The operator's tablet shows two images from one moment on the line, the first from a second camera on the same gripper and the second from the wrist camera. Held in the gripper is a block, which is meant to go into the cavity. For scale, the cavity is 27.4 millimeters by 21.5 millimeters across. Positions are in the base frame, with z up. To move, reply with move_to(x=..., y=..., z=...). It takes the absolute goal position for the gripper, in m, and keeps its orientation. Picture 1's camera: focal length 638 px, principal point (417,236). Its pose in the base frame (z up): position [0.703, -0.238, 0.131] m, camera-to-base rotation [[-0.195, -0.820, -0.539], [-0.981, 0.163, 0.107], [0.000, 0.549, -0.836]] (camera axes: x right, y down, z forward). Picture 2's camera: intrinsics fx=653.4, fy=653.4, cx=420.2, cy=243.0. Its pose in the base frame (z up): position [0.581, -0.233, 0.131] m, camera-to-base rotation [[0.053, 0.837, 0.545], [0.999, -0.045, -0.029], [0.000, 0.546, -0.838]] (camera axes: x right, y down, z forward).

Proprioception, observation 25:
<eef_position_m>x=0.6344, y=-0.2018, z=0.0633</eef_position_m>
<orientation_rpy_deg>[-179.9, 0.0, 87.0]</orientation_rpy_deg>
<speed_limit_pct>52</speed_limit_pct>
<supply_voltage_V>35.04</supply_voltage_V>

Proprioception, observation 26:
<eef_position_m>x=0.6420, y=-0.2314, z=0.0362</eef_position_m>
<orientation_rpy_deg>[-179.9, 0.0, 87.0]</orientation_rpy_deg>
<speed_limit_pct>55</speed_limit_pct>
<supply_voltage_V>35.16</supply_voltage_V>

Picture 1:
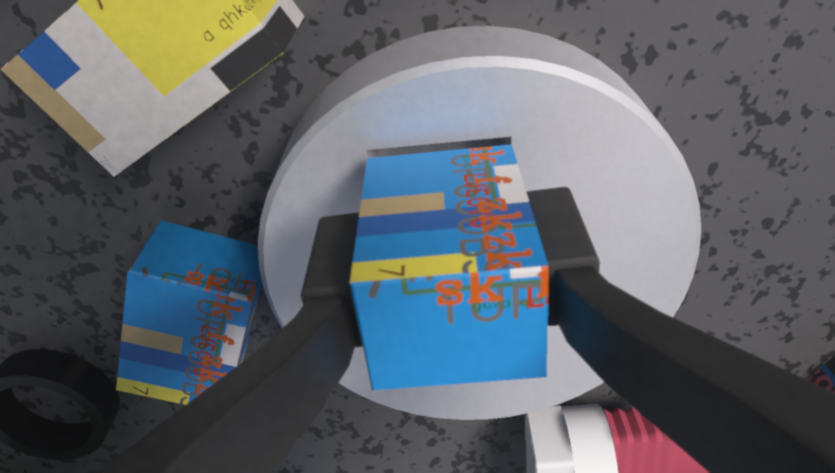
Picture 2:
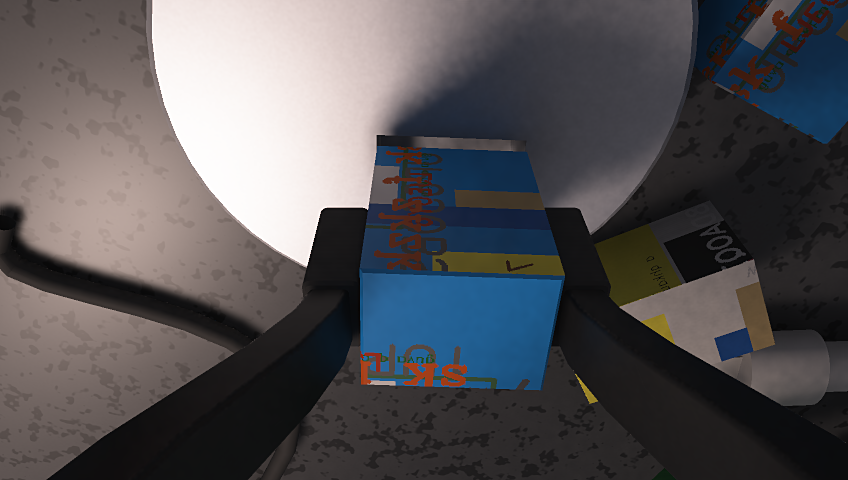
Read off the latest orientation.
[-179.9, 0.0, 87.0]
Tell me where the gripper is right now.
x=0.6420, y=-0.2314, z=0.0362
